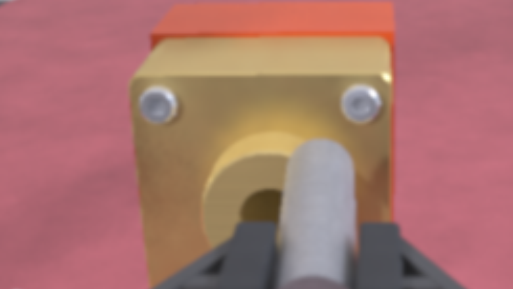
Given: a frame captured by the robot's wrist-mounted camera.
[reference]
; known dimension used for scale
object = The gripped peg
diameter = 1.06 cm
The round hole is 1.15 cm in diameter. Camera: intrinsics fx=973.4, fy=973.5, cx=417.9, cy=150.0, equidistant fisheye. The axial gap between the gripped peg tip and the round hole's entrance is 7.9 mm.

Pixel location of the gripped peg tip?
(320, 169)
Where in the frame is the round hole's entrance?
(271, 218)
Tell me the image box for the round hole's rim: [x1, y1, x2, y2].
[239, 188, 304, 248]
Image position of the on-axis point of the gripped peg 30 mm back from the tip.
(316, 257)
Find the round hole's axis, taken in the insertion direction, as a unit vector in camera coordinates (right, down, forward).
[-0.05, -0.37, 0.93]
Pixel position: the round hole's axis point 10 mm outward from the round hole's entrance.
(266, 245)
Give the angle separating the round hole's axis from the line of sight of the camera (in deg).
26°
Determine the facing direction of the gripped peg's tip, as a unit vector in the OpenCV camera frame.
[-0.07, -0.37, 0.93]
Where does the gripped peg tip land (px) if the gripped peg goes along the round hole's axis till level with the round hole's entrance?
(322, 151)
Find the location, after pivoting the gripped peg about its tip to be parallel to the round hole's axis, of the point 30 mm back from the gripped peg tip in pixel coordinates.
(309, 256)
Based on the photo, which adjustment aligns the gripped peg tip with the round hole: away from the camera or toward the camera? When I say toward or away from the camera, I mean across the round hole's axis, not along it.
Away
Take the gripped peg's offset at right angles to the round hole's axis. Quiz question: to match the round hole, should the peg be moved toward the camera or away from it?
Away from it
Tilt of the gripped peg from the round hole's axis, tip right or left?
Left
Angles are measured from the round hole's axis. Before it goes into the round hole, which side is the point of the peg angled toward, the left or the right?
It's angled toward the left.
